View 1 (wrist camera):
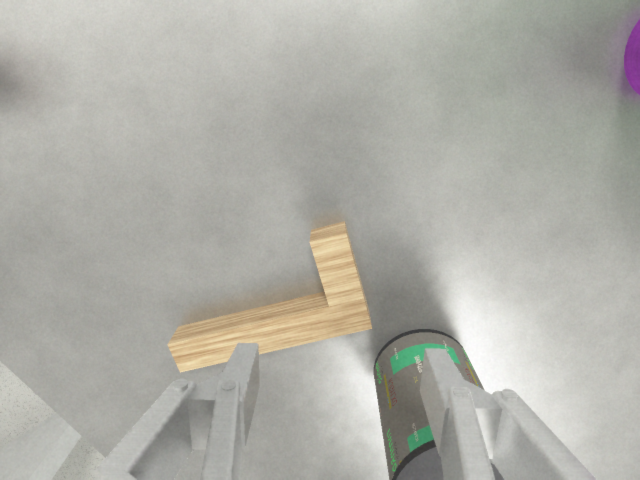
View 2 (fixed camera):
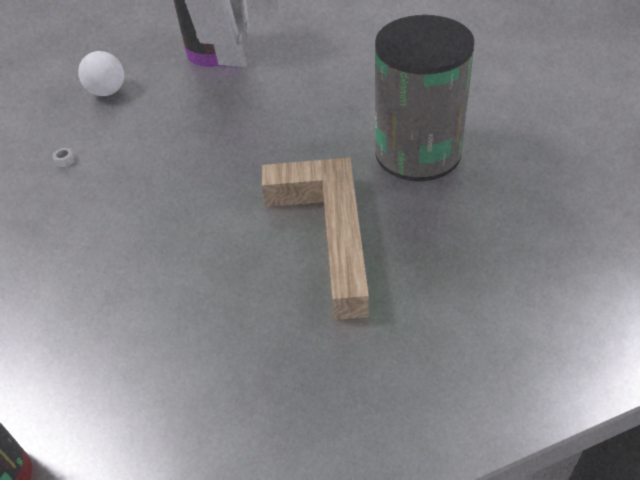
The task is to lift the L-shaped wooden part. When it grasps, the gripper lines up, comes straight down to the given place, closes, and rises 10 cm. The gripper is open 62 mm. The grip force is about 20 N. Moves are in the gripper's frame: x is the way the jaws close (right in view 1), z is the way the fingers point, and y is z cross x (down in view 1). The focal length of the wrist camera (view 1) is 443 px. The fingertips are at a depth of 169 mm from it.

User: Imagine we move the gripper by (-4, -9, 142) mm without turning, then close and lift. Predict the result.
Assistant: It's held firmly, and lifts cleanly.

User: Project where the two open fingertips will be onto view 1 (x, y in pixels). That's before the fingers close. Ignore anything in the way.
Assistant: (283, 225) and (375, 228)

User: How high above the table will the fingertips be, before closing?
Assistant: 8 mm

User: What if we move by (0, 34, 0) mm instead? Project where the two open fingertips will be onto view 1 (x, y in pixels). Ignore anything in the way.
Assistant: (261, 436) and (413, 441)

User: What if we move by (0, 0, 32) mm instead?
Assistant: (270, 322) and (409, 326)
